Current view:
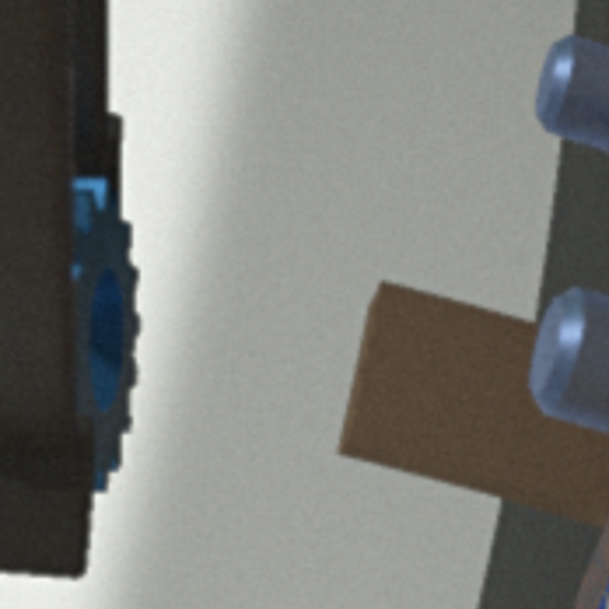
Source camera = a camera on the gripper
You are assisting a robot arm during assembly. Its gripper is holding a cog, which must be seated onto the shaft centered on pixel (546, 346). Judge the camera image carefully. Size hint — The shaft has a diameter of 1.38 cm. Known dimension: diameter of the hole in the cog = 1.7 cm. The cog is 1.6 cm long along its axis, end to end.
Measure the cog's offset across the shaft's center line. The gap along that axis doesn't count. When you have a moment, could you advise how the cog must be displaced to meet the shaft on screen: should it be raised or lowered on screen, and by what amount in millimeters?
Raised, 11.1 mm

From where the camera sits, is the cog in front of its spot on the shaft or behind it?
behind

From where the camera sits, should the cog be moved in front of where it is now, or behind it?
in front

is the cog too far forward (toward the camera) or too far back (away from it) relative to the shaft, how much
too far back, 13.6 mm

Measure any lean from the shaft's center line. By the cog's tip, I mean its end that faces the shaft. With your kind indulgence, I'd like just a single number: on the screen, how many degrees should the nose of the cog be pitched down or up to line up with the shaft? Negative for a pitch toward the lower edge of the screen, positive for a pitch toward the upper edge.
-10°

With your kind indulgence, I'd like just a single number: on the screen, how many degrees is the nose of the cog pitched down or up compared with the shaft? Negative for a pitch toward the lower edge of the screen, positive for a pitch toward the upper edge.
+10°

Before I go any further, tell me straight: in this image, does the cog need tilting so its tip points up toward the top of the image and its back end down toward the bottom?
No

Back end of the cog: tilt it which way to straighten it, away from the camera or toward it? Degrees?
Toward the camera, 6°

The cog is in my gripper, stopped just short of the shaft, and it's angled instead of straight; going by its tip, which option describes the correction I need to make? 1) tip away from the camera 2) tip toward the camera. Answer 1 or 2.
1
